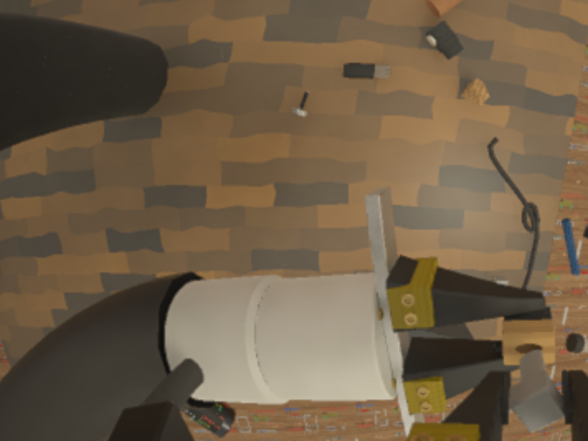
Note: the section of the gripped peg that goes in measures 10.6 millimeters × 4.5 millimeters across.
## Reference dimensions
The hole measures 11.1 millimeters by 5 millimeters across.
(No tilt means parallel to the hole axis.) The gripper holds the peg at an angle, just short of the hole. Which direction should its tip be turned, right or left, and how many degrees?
Right, 2.9 degrees

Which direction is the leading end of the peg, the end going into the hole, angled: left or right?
left

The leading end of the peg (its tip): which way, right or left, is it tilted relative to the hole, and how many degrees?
Left, 2.9°

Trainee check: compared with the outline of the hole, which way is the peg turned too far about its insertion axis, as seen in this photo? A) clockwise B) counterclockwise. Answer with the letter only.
B

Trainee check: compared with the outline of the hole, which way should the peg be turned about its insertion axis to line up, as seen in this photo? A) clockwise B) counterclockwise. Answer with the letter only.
A

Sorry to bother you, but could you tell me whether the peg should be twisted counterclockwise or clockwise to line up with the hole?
Clockwise

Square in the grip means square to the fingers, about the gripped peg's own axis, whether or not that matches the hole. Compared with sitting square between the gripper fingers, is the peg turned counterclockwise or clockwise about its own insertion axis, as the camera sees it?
Counterclockwise

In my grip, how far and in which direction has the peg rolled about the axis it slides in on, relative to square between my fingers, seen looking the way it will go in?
29.1° counterclockwise

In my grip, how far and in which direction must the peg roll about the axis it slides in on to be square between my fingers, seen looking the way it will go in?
29.1° clockwise

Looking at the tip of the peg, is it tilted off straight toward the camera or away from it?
Away

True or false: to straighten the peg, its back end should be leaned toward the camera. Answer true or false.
false

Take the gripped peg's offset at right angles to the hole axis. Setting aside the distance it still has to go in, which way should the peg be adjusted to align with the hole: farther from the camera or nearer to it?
Nearer
